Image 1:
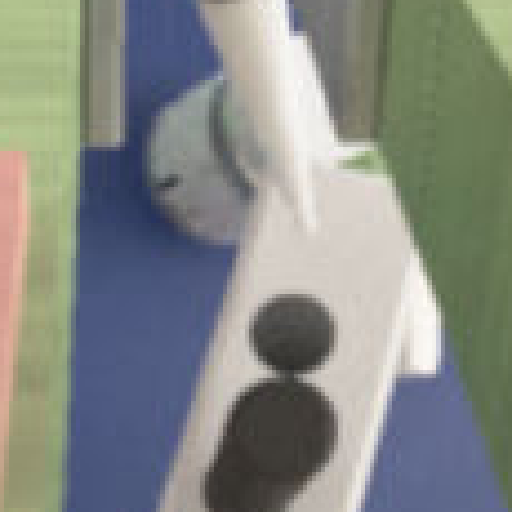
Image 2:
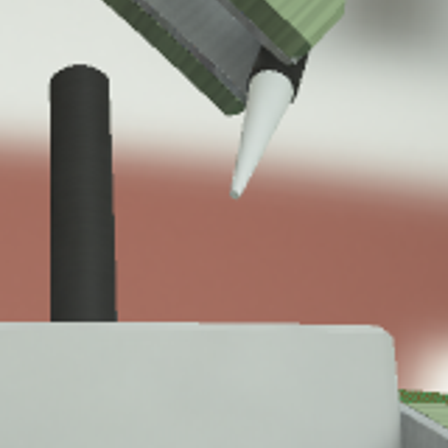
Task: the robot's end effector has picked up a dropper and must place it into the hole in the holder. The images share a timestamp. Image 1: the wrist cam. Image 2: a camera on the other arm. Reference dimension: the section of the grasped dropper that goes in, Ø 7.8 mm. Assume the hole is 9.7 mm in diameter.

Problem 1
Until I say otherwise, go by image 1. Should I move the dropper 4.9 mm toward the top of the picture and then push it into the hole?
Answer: Not yet. That move goes the wrong way. Tilt the dropper's rear end 13.7° to the right and 27.5° toward the bottom of the picture, pivoting on its tip. Move the dropper 4.9 mm toward the bottom of the picture. Then guide it straight in.
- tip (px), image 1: (306, 230)
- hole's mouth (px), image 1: (293, 334)
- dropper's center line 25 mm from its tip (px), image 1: (250, 30)
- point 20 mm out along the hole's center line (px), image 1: (312, 288)
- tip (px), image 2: (234, 195)
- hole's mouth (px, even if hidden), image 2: (218, 346)
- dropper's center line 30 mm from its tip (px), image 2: (270, 93)
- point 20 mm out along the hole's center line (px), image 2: (209, 212)
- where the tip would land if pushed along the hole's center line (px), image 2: (246, 351)
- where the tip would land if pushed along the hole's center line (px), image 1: (284, 292)
